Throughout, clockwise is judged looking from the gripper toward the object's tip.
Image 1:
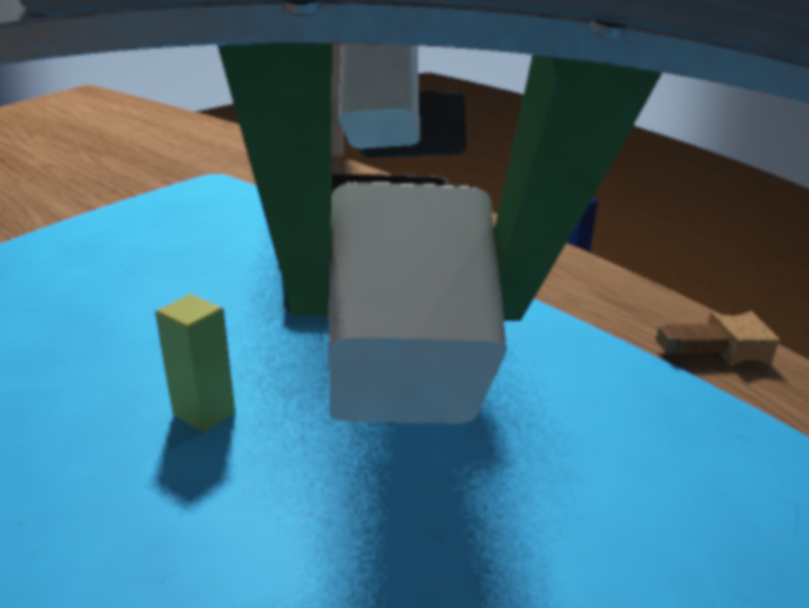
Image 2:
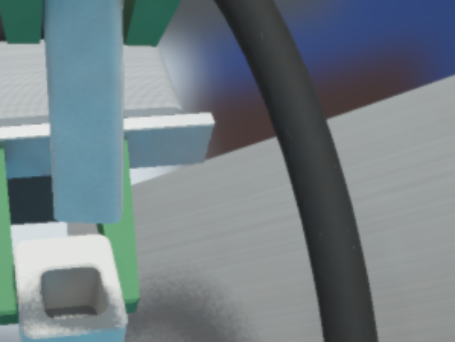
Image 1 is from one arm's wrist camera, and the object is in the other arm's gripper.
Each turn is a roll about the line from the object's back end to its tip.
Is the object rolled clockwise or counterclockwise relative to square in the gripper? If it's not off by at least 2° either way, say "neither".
Clockwise
